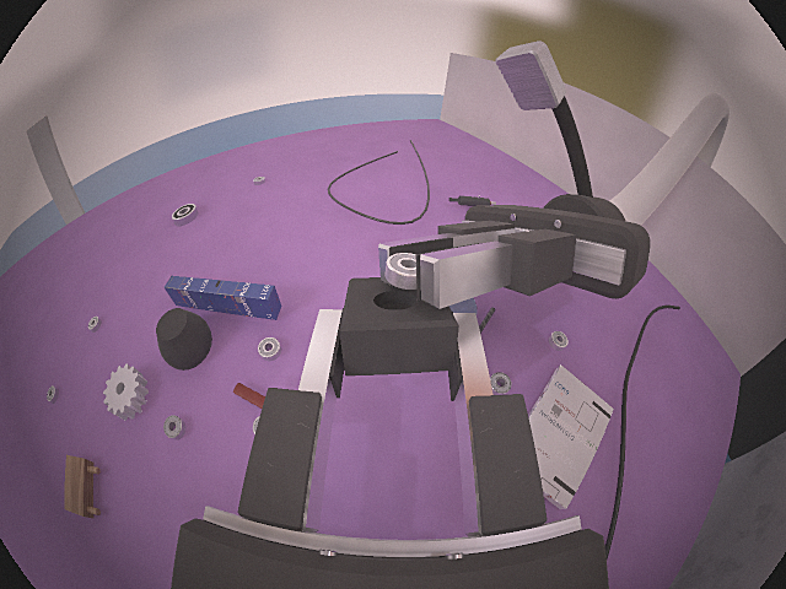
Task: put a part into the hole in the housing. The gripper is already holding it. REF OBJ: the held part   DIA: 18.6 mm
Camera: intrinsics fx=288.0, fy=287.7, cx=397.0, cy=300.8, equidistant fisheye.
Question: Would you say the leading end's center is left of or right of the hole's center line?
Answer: Right
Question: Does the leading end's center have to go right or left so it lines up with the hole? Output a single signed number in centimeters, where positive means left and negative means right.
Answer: 0.49
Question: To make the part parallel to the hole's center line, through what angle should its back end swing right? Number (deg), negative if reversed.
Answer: -7
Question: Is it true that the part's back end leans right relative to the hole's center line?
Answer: Yes
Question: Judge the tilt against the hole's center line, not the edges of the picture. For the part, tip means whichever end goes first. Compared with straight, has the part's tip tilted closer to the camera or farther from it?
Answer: Farther from the camera.
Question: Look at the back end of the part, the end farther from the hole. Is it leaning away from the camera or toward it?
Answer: Toward it
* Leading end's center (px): x=406, y=276
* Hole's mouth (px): x=395, y=299
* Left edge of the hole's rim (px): x=373, y=299
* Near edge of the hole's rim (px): x=394, y=310
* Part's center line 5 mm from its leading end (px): x=408, y=266
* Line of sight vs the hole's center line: 64 degrees
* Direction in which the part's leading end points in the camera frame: [-0.12, 0.77, 0.62]
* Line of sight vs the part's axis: 57 degrees
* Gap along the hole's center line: 1.06 cm
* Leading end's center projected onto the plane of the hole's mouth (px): x=406, y=299
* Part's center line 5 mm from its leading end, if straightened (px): x=406, y=265
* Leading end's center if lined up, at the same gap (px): x=395, y=277
